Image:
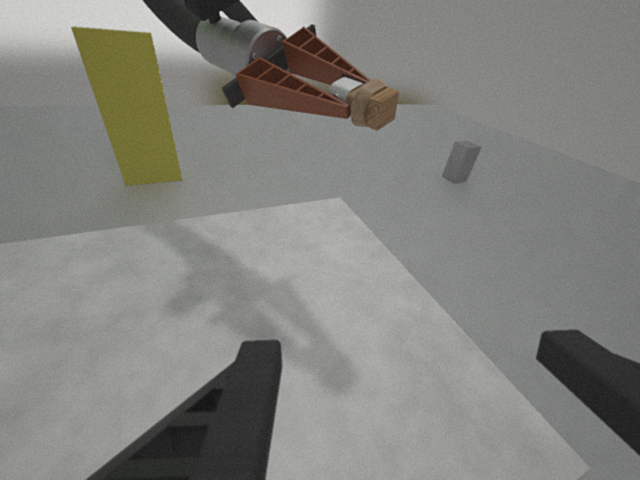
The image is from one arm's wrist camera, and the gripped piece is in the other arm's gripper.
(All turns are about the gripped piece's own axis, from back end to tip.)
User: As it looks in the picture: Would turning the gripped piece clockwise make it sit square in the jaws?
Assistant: No
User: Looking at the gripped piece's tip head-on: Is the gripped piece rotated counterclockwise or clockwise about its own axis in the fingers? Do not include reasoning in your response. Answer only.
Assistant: Clockwise
